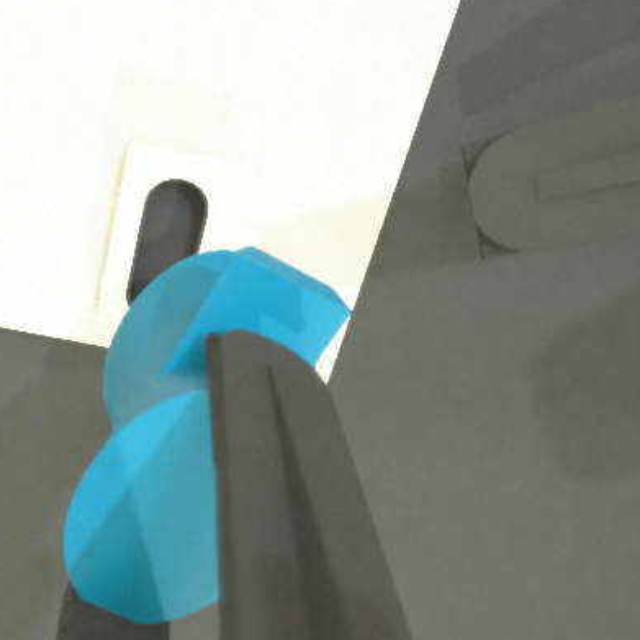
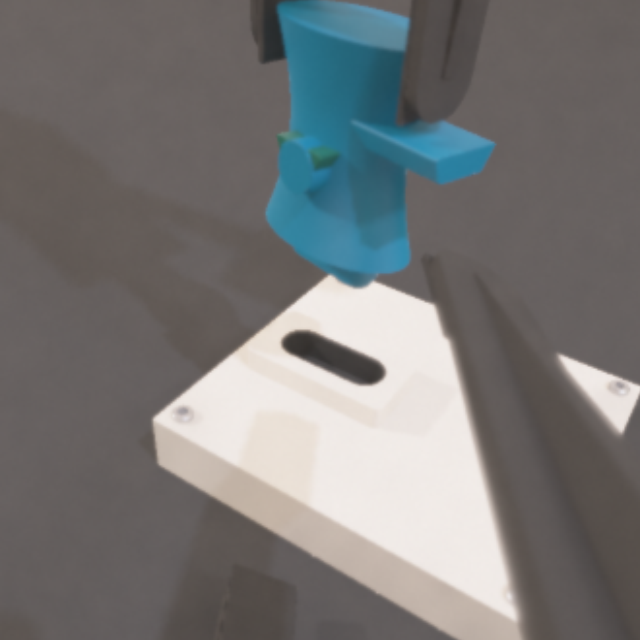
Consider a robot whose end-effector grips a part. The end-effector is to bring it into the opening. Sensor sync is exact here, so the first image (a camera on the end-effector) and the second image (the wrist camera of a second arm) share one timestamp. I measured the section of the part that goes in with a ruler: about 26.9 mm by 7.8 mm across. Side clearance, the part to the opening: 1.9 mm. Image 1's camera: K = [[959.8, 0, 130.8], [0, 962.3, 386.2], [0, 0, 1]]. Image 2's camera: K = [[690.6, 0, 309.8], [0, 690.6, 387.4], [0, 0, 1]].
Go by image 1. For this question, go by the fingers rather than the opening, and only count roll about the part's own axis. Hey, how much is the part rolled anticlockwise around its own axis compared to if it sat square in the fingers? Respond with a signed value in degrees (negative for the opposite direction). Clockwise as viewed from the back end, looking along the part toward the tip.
-1
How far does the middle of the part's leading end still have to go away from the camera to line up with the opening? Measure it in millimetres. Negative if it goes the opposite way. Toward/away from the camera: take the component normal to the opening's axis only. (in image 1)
-1.1
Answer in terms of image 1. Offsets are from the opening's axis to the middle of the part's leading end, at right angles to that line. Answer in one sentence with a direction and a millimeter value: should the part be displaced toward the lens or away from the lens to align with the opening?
It should be displaced 1.1 mm toward the lens.
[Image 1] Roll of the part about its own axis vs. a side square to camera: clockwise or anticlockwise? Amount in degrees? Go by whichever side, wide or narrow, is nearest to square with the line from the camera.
clockwise, 24 deg
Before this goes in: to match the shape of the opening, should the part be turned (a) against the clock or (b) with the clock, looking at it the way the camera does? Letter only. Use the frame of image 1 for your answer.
a
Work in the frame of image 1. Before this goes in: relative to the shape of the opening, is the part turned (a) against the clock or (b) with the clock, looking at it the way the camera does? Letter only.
b
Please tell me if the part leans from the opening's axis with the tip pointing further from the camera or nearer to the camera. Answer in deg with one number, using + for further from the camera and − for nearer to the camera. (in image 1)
1
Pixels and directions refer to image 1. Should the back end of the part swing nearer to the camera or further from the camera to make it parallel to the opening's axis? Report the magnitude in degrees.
further, 1 deg
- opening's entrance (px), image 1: [166, 253]
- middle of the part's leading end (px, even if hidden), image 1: [192, 331]
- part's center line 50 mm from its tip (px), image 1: [177, 500]
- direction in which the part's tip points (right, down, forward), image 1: [0.09, -0.50, 0.86]
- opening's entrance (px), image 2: [332, 356]
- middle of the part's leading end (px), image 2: [331, 265]
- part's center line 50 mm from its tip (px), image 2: [360, 41]
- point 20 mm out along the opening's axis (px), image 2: [339, 296]
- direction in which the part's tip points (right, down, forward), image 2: [-0.09, 0.76, 0.64]
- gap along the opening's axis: 32.0 mm
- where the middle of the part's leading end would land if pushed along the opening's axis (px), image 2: [322, 366]
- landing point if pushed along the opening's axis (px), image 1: [191, 259]
